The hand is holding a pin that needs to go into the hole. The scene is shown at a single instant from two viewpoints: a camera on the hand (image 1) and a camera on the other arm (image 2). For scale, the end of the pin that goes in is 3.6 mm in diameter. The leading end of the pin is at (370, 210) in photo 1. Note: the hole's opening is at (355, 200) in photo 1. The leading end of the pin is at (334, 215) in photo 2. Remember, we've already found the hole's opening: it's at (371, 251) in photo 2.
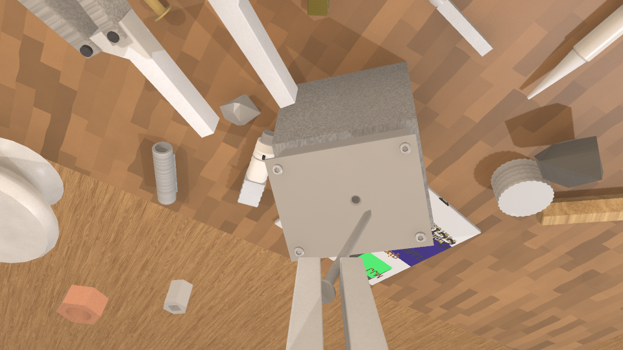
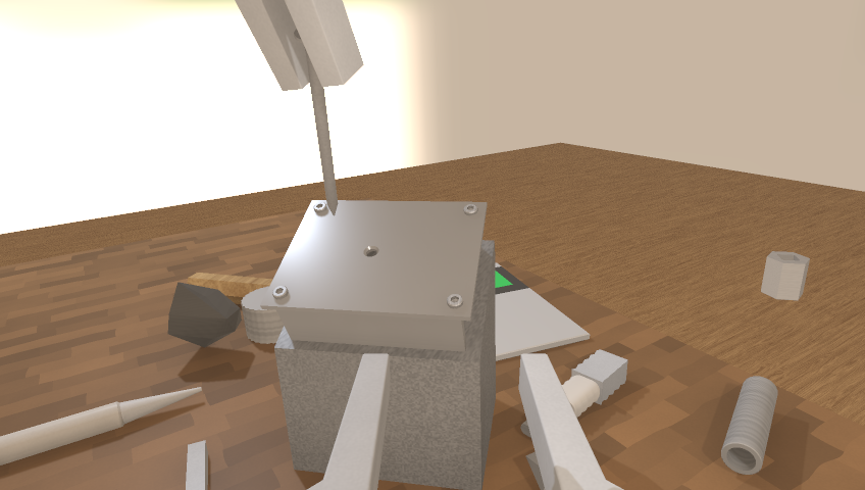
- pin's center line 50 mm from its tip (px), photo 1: (336, 269)
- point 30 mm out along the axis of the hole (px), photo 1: (349, 228)
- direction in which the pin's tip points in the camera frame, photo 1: [0.34, -0.30, 0.89]
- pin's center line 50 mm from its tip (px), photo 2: (316, 82)
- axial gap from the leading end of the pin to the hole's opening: 19.1 mm
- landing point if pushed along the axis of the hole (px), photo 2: (347, 255)
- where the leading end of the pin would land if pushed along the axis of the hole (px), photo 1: (372, 193)
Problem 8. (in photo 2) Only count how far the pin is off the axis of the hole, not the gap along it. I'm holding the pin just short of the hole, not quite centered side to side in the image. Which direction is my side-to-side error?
Leftward.
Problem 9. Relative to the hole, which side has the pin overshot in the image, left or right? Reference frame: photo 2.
Left
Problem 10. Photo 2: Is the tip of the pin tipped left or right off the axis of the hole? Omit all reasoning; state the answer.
left
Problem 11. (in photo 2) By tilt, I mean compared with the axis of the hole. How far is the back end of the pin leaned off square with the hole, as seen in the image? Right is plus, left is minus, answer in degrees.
8°
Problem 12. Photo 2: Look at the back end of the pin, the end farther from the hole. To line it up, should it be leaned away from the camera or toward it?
Away
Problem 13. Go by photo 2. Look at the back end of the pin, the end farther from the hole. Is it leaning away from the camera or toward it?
Toward it
